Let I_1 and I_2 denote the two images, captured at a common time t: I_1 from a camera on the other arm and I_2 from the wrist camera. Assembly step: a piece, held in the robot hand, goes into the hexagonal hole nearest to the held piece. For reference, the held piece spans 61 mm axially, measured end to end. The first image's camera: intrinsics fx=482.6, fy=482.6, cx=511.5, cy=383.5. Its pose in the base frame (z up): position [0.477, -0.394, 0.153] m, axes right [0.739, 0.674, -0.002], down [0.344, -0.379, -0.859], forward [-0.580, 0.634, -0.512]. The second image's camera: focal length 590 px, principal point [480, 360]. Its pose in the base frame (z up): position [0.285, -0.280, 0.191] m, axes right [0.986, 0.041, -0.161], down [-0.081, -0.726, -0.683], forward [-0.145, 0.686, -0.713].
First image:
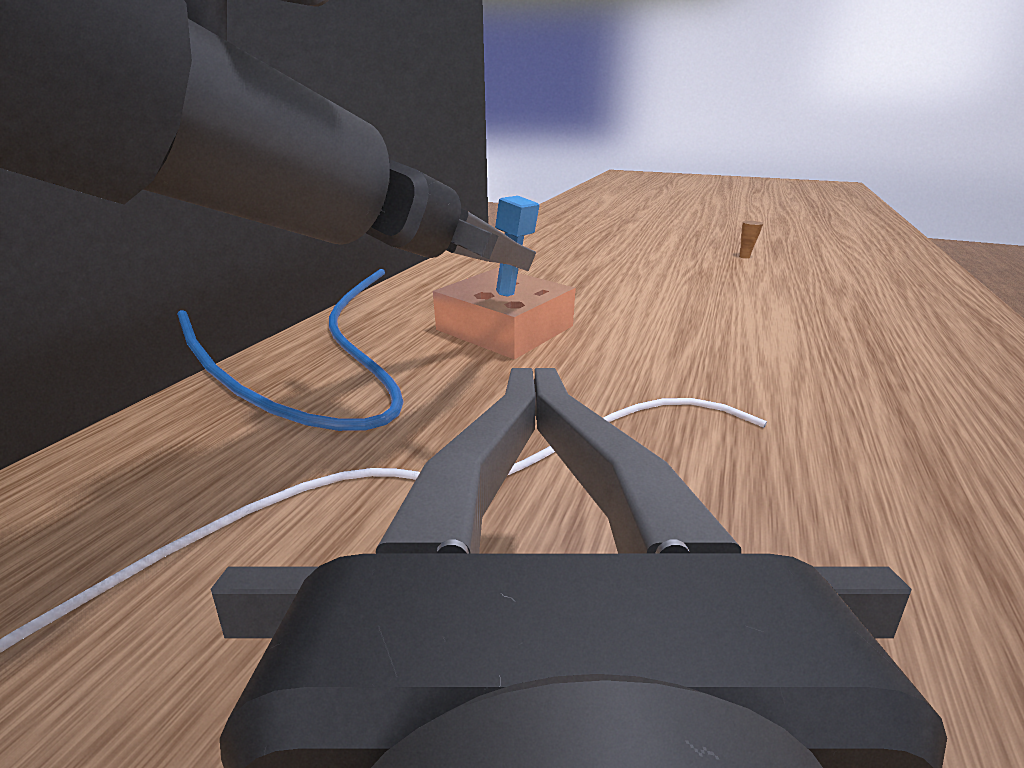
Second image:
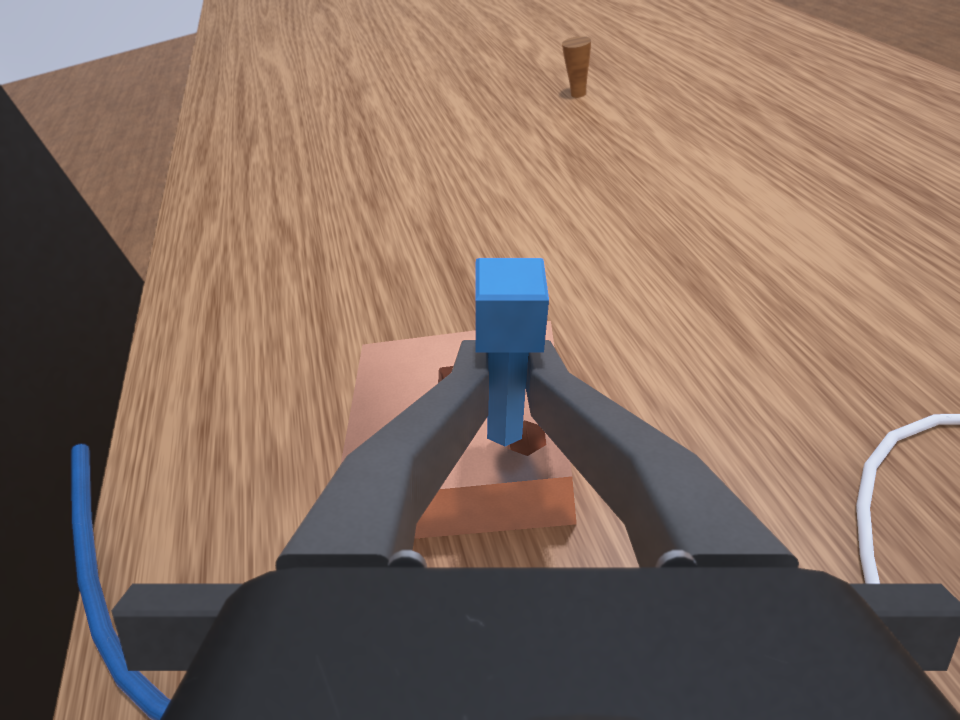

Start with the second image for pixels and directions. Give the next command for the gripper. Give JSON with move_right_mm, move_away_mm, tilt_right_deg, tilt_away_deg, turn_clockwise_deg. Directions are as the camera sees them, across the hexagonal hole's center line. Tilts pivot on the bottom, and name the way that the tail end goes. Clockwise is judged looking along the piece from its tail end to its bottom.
{"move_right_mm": 6.7, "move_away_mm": 1.8, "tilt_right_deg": -10, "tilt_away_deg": -2, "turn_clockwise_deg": 0}
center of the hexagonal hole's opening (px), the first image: [514, 304]
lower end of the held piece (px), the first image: [504, 293]
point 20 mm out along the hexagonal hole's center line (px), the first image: [514, 276]
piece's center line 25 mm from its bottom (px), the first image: [510, 257]
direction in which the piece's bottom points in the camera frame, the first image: [-0.15, 0.81, 0.56]
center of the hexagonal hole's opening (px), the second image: [526, 437]
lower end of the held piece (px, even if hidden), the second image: [504, 432]
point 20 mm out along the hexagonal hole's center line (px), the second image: [519, 399]
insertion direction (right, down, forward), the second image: [0.16, 0.68, 0.71]
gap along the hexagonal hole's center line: 7.6 mm
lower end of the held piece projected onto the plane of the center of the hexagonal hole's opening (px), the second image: [507, 445]
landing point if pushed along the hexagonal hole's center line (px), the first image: [505, 303]
